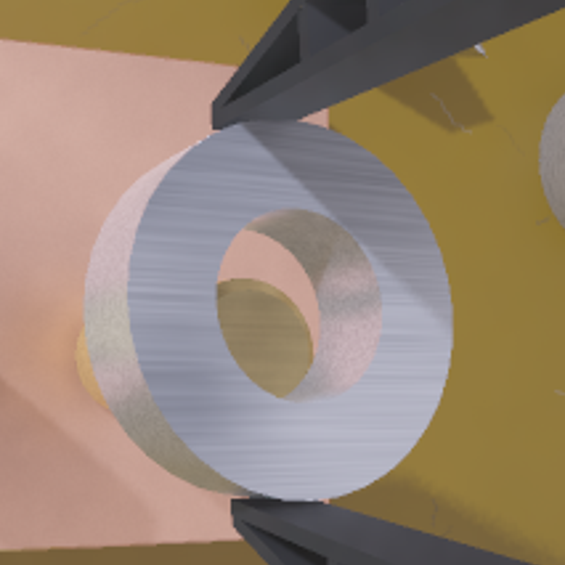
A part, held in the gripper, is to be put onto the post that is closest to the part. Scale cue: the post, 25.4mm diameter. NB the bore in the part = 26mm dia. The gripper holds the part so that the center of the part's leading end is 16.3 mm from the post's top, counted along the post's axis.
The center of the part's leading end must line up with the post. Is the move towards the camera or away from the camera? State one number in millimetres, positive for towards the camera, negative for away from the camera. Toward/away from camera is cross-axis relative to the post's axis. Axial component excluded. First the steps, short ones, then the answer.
Leading end at (245, 317), post at (250, 355)
Gap along the axis ≈ 16.3 mm
Pushed straight on, it lands at (201, 321)
Its miss has a component of 47.8 px towards the camera
Scale that way ≈ 5.68 px/mm
Offset = 47.8 / 5.68 = 8.4 mm
Final answer: -8.4

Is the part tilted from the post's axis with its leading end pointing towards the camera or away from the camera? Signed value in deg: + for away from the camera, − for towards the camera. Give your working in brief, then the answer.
Leading end at (245, 317)
10 mm back along its center line: (283, 308)
If it were straight, that would be at (277, 314)
The difference has a component of 6.6 px away from the camera
At about 6.61 px/mm, that's 6.6 / 6.61 = 1.0 mm
Its tail end leans asin(1.0 / 10) = 6° that way, so its leading end points towards the camera
Final answer: -6

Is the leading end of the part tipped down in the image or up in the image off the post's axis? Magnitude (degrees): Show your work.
Leading end at (245, 317)
10 mm back along its center line: (283, 308)
If it were straight, that would be at (277, 314)
The difference has a component of 5.7 px up in the image
At about 7.37 px/mm, that's 5.7 / 7.37 = 0.8 mm
Its tail end leans asin(0.8 / 10) = 5° that way, so its leading end points down in the image
Final answer: down, 5°

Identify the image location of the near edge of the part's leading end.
(83, 321)
